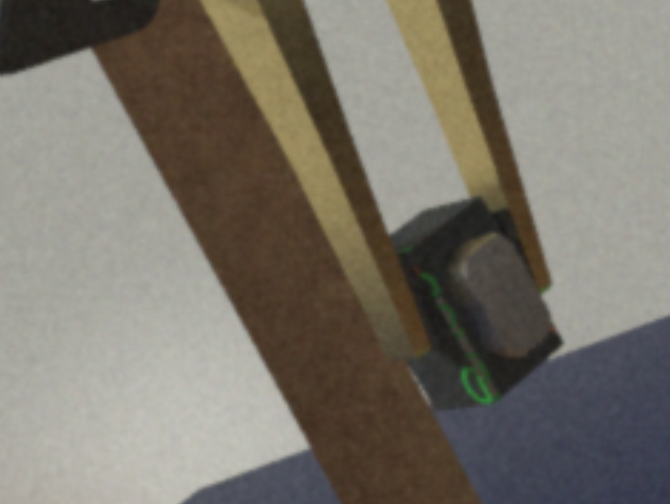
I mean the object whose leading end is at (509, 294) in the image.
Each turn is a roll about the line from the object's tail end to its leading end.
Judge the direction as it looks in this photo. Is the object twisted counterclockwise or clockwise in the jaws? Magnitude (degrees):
counterclockwise, 10°
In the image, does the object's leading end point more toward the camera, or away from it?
toward
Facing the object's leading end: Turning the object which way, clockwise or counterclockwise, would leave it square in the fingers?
clockwise
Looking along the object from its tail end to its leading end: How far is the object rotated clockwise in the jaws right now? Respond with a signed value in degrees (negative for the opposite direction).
10
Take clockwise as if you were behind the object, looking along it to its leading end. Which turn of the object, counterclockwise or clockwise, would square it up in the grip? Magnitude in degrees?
counterclockwise, 10°
